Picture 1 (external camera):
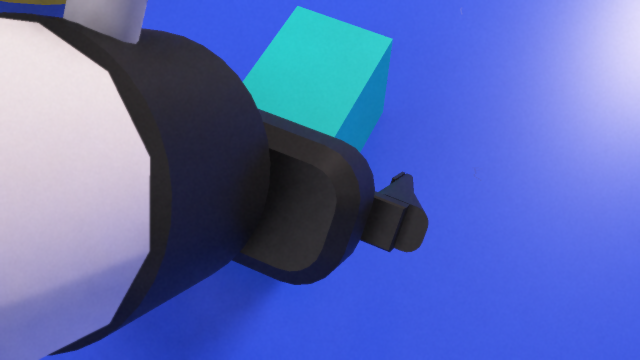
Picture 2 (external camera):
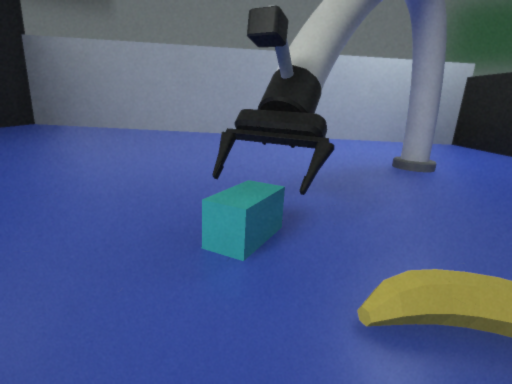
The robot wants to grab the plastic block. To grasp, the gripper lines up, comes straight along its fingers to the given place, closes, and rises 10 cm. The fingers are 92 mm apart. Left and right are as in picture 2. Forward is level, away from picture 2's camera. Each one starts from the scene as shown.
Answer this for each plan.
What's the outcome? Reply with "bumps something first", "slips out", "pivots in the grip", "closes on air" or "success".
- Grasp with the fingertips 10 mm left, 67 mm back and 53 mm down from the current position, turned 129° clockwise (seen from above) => bumps something first
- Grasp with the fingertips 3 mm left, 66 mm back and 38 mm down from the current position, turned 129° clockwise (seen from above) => slips out
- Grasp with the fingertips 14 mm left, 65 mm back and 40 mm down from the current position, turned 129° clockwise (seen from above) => slips out
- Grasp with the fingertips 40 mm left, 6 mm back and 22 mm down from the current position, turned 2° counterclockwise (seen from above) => bumps something first
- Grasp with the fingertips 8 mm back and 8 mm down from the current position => success
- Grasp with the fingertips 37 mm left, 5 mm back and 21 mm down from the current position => bumps something first
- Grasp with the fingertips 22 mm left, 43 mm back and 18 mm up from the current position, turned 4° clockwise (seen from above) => closes on air
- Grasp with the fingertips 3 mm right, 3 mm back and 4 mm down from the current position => success
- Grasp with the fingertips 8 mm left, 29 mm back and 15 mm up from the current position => closes on air
